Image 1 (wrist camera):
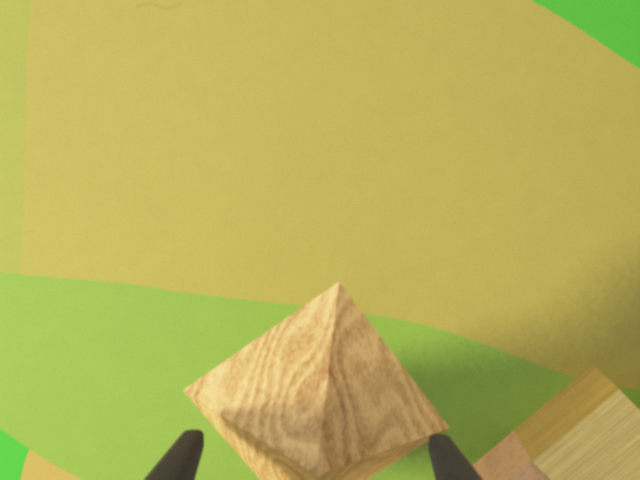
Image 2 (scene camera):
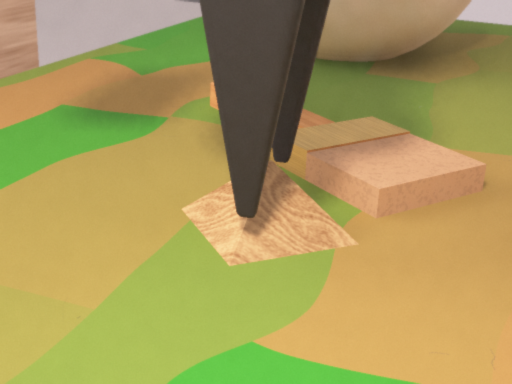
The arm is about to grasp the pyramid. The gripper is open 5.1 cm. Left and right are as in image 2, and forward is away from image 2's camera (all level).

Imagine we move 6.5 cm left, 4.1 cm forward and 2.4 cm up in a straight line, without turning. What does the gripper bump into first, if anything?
Nothing
